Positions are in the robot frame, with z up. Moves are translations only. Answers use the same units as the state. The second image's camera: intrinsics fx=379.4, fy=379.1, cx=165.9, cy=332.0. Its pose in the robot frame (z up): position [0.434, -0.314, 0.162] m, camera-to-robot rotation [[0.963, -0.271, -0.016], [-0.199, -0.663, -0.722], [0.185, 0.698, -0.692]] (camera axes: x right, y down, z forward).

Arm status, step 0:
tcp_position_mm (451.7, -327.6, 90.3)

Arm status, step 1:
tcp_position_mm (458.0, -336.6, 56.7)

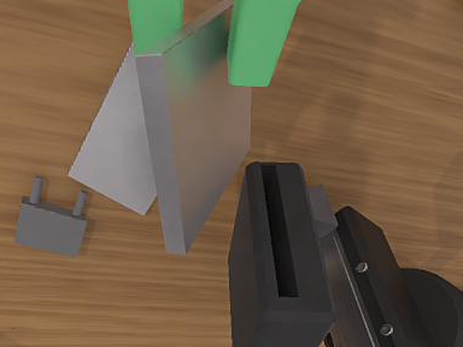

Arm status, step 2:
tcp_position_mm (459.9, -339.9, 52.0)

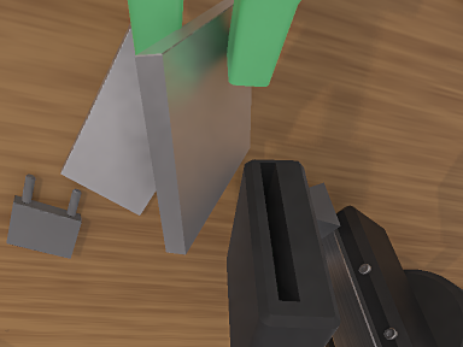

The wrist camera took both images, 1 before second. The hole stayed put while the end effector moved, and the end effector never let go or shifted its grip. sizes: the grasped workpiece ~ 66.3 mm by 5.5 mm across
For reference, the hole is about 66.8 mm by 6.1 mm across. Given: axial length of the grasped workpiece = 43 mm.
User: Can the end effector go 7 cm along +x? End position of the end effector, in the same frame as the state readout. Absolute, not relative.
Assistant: (529.9, -339.9, 52.0)
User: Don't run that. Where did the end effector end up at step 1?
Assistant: (458.0, -336.6, 56.7)
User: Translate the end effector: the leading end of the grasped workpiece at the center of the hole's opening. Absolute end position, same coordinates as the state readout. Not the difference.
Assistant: (479.0, -354.7, 55.2)
